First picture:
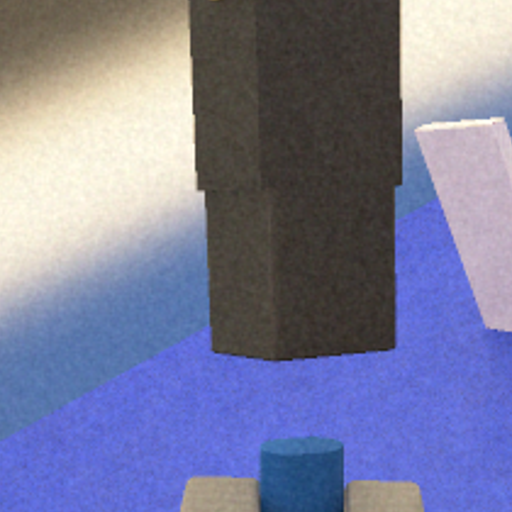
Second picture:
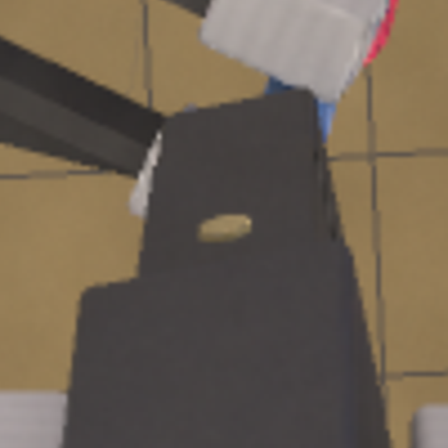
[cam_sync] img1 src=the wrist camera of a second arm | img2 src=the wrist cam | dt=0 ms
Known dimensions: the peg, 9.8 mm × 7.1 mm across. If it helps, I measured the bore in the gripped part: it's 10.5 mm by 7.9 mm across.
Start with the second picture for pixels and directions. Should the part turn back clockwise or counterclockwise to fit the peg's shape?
clockwise
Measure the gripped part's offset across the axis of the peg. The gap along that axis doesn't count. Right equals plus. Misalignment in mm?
-1.4 mm
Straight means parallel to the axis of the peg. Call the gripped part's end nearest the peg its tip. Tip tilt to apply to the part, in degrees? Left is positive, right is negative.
-5.4°
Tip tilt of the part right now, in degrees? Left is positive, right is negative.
+5.4°
